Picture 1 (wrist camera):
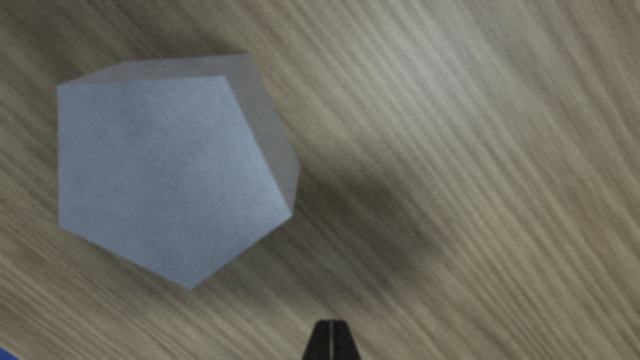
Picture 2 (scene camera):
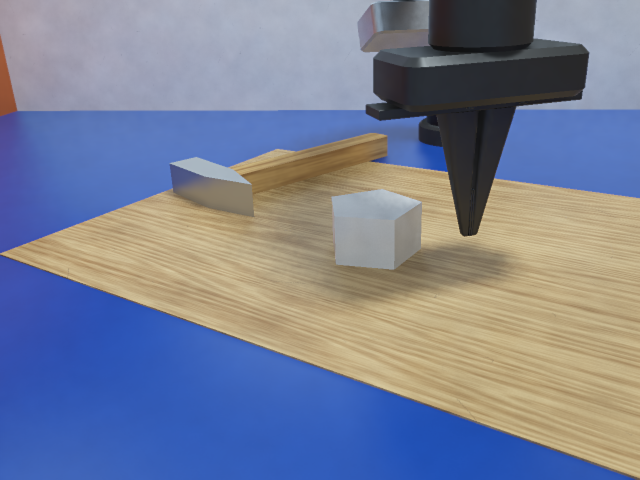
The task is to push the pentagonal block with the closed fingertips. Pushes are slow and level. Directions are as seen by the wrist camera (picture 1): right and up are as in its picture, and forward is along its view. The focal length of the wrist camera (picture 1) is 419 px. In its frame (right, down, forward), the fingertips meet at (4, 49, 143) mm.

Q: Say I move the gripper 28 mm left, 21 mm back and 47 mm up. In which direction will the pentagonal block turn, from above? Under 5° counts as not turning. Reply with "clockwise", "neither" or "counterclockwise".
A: counterclockwise
